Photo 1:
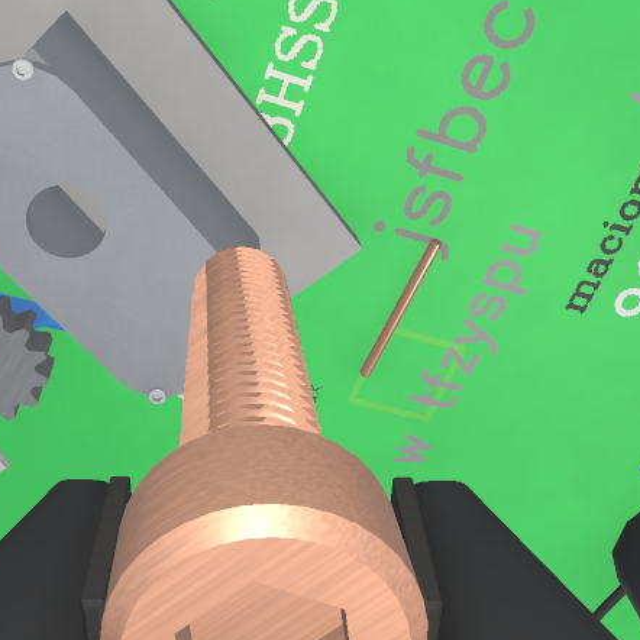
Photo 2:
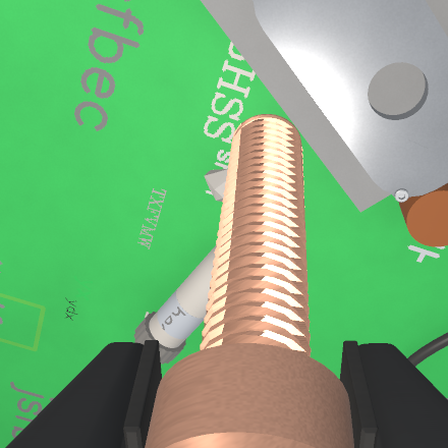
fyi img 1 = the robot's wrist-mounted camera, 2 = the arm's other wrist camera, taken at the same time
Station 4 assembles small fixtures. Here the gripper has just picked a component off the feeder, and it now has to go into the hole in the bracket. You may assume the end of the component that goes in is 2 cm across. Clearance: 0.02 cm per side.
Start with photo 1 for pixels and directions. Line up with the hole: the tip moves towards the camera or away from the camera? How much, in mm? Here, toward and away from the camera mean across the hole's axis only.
11.0 mm away

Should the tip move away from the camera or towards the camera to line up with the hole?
away

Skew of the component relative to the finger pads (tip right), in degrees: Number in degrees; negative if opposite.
-3

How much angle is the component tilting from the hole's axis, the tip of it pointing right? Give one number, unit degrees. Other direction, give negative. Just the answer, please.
2

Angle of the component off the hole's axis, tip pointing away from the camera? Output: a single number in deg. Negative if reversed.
8
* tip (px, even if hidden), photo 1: [240, 289]
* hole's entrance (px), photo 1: [66, 222]
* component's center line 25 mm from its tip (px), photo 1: [243, 336]
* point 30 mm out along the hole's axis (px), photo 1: [45, 275]
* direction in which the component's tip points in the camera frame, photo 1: [-0.04, -0.31, 0.95]
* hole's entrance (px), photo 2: [397, 91]
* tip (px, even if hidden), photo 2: [267, 143]
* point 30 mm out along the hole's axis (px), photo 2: [414, 121]
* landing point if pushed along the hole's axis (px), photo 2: [272, 96]
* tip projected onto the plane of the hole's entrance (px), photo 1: [233, 209]

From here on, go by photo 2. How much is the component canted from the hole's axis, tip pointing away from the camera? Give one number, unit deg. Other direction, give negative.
-8

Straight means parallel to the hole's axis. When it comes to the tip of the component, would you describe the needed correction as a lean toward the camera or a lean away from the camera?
Away
